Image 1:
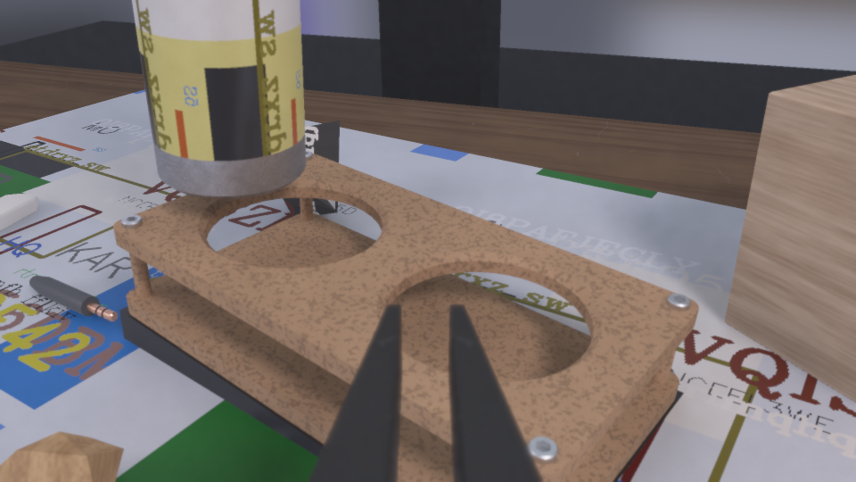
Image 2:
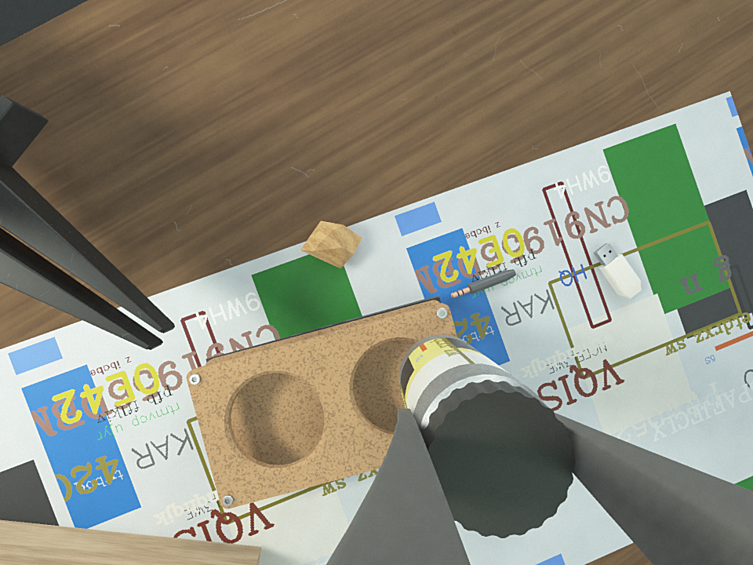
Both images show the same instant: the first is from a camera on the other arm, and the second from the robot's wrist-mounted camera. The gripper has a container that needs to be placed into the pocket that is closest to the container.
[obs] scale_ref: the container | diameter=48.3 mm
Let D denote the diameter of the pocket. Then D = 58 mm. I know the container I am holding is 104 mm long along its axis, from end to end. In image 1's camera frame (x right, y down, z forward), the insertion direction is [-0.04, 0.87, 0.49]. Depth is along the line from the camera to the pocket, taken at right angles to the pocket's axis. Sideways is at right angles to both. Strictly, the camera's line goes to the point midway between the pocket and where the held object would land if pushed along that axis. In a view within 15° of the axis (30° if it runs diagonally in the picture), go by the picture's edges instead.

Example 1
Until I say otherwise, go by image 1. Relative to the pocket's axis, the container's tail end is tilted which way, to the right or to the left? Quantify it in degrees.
0°

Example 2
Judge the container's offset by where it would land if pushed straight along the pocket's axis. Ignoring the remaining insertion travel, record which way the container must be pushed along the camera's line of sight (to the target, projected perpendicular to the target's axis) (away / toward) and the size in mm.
Toward, 15.6 mm
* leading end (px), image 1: (233, 170)
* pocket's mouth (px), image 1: (295, 219)
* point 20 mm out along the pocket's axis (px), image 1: (292, 163)
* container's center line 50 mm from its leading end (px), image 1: (219, 19)
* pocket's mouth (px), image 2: (400, 388)
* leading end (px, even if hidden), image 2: (440, 375)
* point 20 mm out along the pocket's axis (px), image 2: (403, 399)
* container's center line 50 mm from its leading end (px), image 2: (460, 405)
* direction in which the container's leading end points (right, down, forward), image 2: [-0.01, -0.01, 1.00]
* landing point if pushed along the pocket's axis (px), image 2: (437, 370)
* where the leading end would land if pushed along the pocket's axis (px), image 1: (236, 202)
